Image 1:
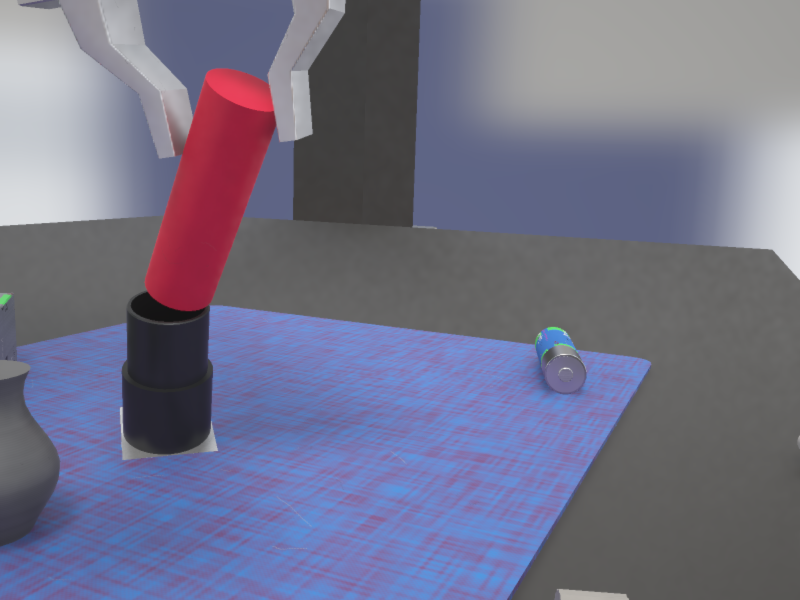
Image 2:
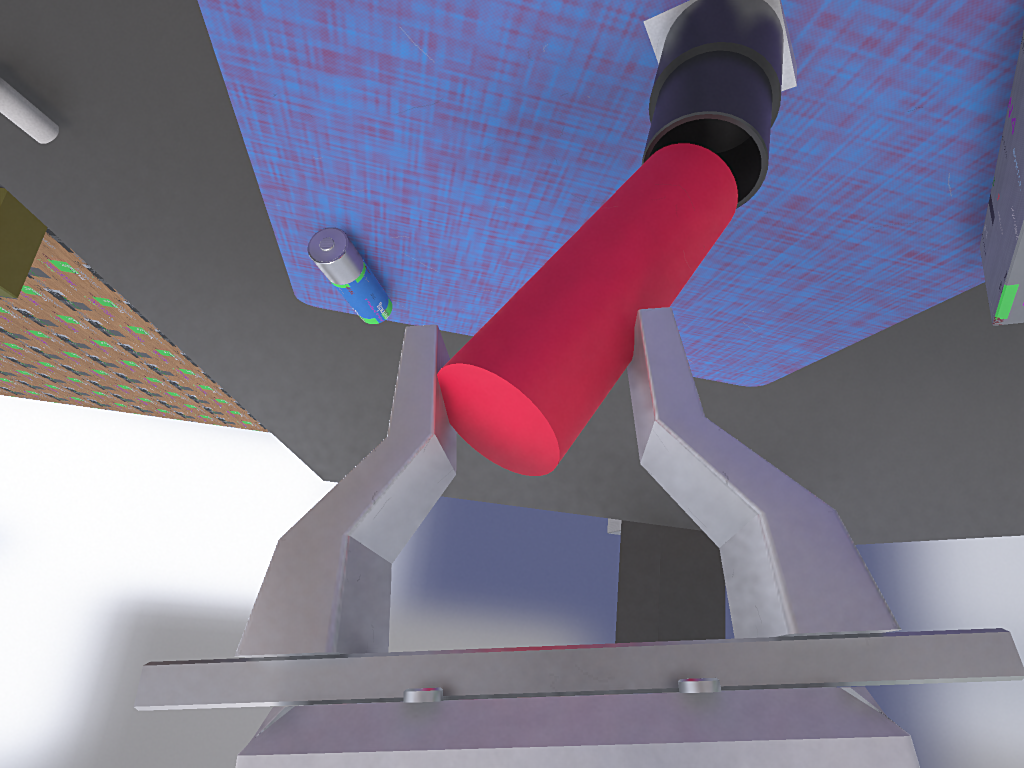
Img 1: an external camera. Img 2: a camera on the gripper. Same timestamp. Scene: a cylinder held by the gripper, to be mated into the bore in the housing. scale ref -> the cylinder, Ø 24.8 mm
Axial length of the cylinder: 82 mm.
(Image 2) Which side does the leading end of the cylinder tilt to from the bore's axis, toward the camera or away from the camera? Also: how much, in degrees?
away, 9 deg

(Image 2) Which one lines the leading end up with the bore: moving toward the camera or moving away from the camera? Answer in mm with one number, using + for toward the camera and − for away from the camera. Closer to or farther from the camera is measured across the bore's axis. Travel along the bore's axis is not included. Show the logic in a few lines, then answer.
Image 2: leading end at (685, 194), bore at (702, 169)
Image 1: leading end at (179, 287), bore at (168, 304)
Let g be the gap along the axis, d the offset away from image 2's camera, and s the offset to the right in image 2
s ≈ -3.0 mm
In image 2 it looks 5.8 mm out along the axis: 0.58 g + 0.82 d + 0.01 s = 5.8
In image 1 it looks 6.3 mm out along the axis: 0.89 g + 0.43 d + 0.15 s = 6.3
Solving: g = 6.3 mm, d = 2.7 mm
So: 2.7
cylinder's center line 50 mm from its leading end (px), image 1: (217, 174)
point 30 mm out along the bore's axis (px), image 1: (169, 228)
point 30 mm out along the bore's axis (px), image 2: (688, 255)
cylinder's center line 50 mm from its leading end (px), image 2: (586, 312)
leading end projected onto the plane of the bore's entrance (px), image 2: (688, 178)
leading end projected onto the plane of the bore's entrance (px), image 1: (179, 302)

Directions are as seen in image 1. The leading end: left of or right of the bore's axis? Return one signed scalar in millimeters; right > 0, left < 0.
3.7

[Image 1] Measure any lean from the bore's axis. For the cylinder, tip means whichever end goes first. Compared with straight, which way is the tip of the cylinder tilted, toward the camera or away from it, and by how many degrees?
Away from the camera, 14°
